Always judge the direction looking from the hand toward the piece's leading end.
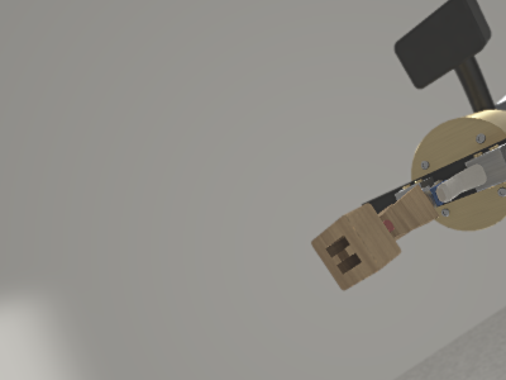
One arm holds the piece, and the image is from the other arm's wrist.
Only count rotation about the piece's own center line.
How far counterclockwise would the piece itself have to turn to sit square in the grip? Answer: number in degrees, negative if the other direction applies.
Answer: 12
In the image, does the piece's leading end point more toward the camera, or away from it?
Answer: toward
